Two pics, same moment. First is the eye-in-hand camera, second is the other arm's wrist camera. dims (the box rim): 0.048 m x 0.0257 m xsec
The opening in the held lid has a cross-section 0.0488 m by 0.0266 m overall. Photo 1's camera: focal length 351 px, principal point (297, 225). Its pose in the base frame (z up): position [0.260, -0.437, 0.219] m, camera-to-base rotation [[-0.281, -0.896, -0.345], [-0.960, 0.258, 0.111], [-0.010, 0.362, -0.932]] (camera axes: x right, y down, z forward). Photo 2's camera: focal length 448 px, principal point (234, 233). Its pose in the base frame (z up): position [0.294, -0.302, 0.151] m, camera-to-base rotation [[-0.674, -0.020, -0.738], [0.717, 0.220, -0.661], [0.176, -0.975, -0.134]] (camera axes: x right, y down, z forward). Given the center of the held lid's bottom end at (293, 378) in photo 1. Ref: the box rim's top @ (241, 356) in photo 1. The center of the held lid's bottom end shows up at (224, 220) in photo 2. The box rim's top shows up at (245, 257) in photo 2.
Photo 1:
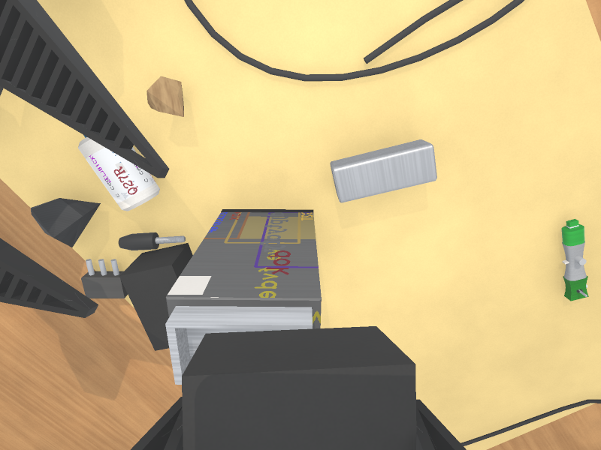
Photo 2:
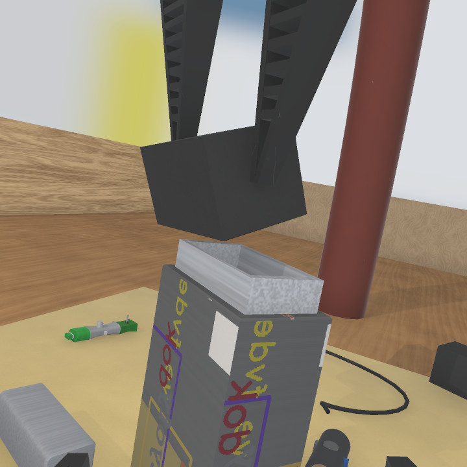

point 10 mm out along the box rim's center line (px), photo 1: (235, 378)
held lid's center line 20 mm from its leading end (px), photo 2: (214, 164)
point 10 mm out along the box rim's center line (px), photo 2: (250, 227)
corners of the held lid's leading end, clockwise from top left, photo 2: (157, 224), (226, 205), (307, 214), (223, 241)
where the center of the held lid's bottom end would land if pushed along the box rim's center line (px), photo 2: (220, 245)
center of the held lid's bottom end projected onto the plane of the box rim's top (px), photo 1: (294, 357)
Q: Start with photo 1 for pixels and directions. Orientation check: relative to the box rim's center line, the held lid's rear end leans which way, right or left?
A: right
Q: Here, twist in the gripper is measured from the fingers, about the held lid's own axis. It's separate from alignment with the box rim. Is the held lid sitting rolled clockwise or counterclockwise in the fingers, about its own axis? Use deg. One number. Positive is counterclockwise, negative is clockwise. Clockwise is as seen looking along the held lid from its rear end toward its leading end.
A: +1.3
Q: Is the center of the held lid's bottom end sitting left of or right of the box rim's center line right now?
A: right
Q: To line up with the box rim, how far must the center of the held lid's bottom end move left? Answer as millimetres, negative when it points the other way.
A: +17.9
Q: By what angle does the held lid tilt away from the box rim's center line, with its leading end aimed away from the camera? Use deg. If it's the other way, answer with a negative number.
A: +21.2
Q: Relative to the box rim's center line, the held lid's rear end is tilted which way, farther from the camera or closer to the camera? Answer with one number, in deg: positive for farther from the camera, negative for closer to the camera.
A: -21.2
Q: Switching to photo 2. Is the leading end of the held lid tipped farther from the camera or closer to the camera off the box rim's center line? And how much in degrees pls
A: 6.5° farther
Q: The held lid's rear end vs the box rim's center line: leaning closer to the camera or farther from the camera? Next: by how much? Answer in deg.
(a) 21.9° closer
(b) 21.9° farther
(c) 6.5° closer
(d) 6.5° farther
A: c
